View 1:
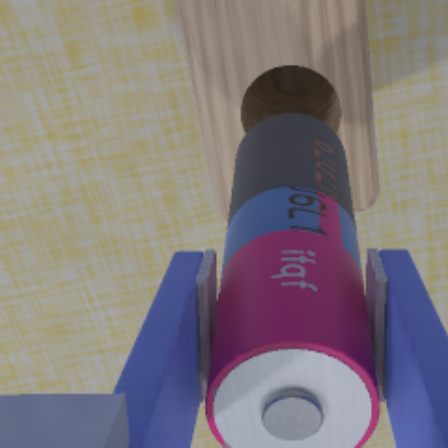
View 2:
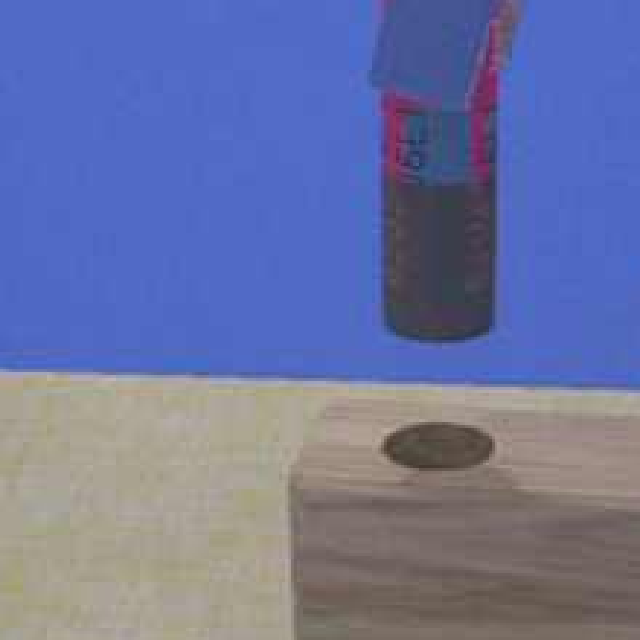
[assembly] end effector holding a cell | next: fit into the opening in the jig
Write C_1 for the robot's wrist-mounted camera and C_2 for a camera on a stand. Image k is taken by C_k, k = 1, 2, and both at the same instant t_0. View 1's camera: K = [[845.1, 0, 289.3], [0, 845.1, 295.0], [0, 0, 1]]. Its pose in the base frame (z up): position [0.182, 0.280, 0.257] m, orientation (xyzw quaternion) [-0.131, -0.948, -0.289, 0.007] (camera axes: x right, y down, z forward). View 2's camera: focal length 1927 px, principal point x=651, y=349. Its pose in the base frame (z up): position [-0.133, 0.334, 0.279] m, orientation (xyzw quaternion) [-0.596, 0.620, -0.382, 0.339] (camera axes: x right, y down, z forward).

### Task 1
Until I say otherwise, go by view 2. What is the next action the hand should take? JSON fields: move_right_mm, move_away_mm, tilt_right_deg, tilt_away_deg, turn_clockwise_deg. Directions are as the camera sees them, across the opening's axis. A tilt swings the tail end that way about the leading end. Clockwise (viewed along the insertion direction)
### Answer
{"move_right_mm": -0.2, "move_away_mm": 0.1, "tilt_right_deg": 0, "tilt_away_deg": 0, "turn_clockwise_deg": 0}
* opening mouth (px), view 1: x=290, y=114
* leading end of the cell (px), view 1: x=291, y=165
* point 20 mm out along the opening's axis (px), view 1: x=291, y=153
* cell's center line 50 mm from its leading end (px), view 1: x=291, y=316
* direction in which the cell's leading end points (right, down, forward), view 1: [0.00, -0.55, 0.83]
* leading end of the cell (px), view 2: x=438, y=322
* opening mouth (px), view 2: x=438, y=446
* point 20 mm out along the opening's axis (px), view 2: x=437, y=350
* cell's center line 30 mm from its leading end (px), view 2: x=439, y=168
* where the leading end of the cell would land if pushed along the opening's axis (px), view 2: x=439, y=446
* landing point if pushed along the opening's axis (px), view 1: x=290, y=113
